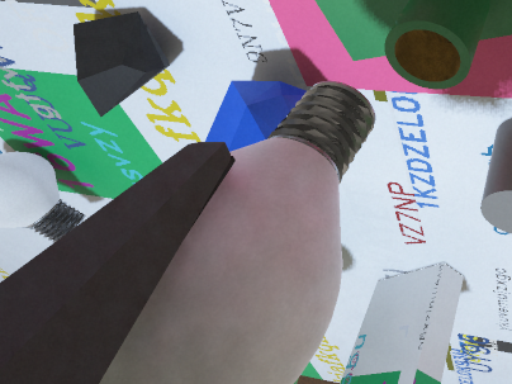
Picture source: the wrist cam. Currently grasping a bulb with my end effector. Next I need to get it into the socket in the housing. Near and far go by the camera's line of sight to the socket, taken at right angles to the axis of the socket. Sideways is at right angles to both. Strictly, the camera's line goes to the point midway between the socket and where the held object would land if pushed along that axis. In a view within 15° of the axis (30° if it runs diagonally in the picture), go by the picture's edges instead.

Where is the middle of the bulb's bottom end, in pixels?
[342, 107]
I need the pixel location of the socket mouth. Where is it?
[427, 56]
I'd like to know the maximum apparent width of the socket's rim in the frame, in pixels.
68 px
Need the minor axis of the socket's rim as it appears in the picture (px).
49 px
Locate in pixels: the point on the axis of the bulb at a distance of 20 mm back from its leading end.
[288, 182]
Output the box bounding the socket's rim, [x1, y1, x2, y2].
[394, 29, 460, 81]
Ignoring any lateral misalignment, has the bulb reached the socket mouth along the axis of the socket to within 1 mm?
no
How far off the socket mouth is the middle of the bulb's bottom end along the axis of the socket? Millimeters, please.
19.4 mm
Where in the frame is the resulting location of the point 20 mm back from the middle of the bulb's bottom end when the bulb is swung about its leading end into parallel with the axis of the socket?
[293, 186]
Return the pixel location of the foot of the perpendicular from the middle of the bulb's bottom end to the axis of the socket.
[401, 113]
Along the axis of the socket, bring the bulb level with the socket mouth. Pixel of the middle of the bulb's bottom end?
[376, 52]
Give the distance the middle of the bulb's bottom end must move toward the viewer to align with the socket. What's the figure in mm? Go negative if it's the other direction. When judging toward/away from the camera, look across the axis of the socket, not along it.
6.9
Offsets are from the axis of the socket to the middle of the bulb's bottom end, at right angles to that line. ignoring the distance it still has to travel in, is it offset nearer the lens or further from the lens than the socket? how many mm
further from the lens, 6.9 mm
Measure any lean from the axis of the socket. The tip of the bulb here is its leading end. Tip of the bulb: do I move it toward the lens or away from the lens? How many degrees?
Toward the lens, 1.8°
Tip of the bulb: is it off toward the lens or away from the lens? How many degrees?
Away from the lens, 1.8°
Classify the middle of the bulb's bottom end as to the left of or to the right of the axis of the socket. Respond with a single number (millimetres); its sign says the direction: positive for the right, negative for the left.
-12.0
